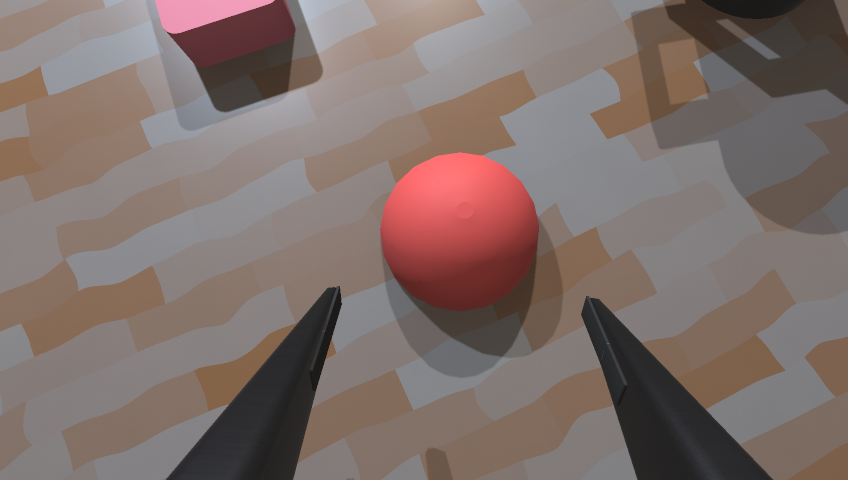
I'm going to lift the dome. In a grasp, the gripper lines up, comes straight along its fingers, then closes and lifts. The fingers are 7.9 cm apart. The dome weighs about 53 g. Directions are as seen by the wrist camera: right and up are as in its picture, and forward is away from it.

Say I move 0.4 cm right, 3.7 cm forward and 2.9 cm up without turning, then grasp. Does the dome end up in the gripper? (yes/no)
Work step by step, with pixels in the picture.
Open fingertips: [367, 213] and [559, 220]
Their height above the table: 1.6 cm
Way in: clear.
The fingers overlap it by 2.4 cm from their tips.
Width at the pads: 6.3 cm
Once gripped, the pads press on it about 20° from head-on.
Weight: about 53 g
Center of mass: [460, 224]
The pads can hold that.
Answer: yes

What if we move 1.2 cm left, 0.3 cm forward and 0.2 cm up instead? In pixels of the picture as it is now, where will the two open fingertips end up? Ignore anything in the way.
[305, 289] and [542, 298]

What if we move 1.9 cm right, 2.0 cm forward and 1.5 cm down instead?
[401, 327] and [614, 336]

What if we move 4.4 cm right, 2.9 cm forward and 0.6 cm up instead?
[465, 271] and [666, 279]
